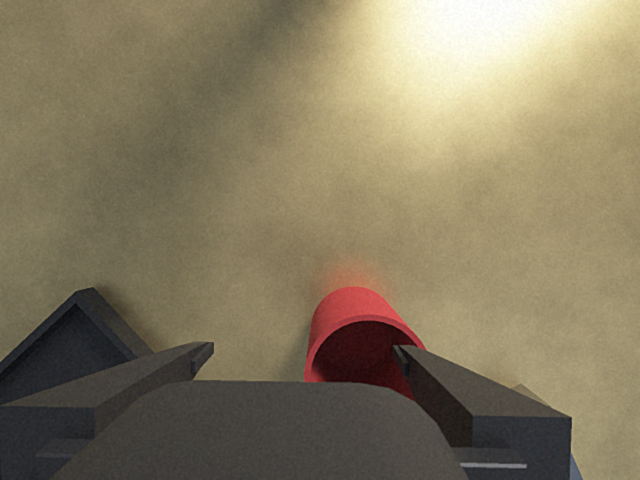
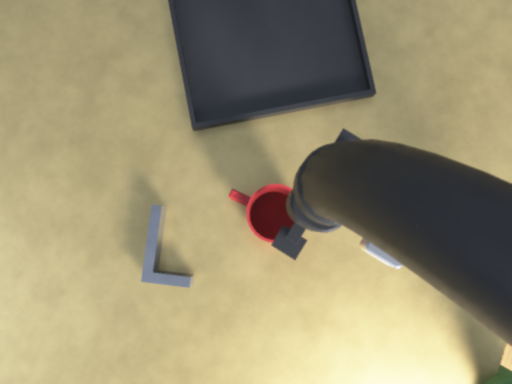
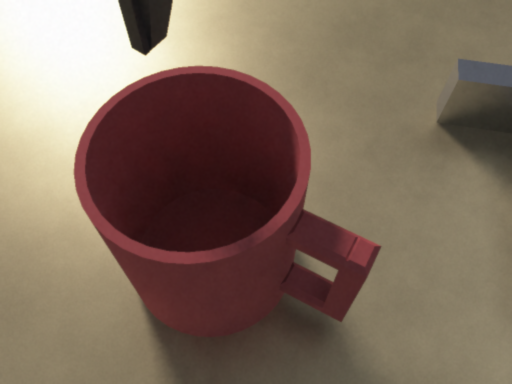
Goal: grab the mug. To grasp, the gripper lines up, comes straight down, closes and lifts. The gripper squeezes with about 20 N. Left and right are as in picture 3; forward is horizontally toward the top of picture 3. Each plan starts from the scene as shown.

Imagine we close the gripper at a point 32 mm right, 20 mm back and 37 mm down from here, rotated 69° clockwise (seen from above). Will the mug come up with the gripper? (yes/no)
no

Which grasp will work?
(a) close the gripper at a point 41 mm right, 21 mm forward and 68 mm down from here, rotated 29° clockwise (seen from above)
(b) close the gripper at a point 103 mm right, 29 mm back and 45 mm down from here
(a)

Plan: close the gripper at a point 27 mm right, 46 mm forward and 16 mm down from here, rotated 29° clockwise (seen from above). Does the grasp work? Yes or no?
No
